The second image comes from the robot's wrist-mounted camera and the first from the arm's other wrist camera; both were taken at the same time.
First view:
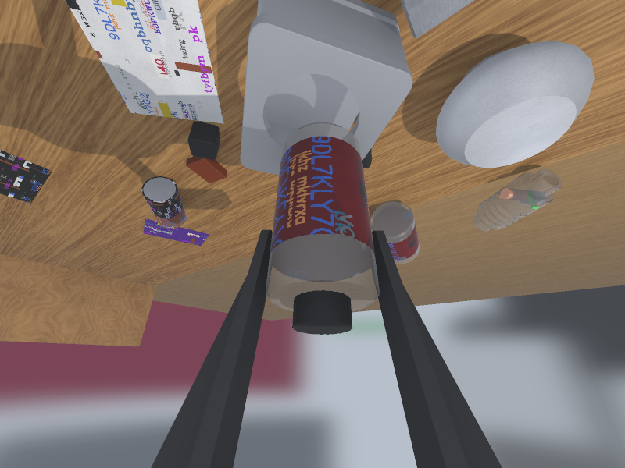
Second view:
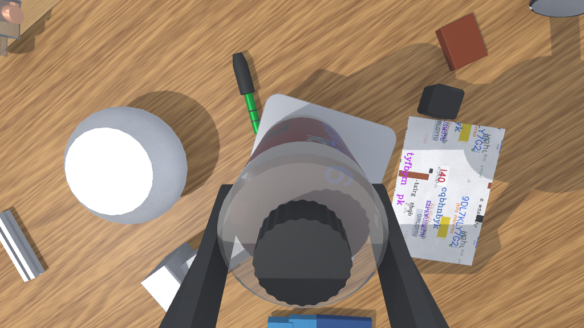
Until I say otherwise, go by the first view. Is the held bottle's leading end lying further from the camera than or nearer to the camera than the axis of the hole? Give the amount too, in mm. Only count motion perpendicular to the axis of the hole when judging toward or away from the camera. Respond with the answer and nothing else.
further, 23.1 mm

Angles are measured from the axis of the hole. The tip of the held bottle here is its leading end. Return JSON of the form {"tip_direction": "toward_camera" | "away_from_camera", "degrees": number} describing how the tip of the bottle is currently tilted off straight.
{"tip_direction": "away_from_camera", "degrees": 6}

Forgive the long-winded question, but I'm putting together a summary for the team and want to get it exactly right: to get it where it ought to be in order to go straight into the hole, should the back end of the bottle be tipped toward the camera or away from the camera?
Away
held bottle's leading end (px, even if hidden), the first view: [321, 156]
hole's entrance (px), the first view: [311, 122]
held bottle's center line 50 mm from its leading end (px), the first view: [321, 218]
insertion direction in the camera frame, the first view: [0.01, -0.90, 0.44]
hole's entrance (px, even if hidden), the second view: [311, 194]
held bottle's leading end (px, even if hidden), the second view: [301, 157]
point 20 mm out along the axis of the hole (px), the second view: [313, 204]
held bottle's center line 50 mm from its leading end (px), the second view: [301, 187]
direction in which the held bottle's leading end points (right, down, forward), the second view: [0.03, -0.27, 0.96]
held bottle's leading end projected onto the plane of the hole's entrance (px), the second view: [301, 156]
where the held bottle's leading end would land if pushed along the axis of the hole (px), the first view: [321, 151]

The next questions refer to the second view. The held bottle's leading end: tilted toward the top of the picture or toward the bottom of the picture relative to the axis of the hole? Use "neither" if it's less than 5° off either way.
up
